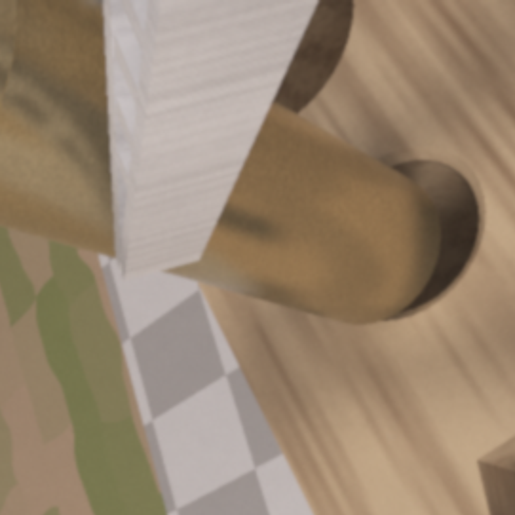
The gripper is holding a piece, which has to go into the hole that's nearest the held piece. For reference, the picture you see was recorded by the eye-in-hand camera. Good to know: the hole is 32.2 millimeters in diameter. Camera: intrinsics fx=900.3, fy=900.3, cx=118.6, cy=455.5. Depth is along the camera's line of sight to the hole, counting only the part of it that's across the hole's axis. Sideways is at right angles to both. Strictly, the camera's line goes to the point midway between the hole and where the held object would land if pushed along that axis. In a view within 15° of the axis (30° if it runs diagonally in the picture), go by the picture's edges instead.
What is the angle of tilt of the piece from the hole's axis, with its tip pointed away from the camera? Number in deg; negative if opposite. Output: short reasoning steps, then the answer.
If it were straight, the piece would be seen about 34° from end-on
It's seen about 32° from end-on
Its rear end leans 34 - 32 = 2° closer to the camera, so its tip points farther from the camera
Answer: 2

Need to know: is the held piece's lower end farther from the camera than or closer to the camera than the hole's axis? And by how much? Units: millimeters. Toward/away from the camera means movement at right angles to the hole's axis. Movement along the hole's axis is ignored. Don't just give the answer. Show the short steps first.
Tip at [367, 249], hole at [396, 233]
Gap along the axis ≈ 1.5 mm
Pushed straight in, it lands at [370, 251]
Its miss has a component of 12.5 px farther from the camera
Scale that way ≈ 4.06 px/mm
Offset = 12.5 / 4.06 = 3.1 mm
Answer: 3.1 mm farther

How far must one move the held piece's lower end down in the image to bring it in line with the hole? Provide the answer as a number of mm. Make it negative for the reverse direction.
-5.5

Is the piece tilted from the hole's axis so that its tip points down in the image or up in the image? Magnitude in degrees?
4 degrees up

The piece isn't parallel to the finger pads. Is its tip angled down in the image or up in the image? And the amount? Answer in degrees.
0 degrees
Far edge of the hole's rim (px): [342, 201]
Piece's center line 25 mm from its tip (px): [301, 221]
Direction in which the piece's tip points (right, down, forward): [0.69, 0.04, 0.72]
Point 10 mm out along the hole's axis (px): [373, 218]
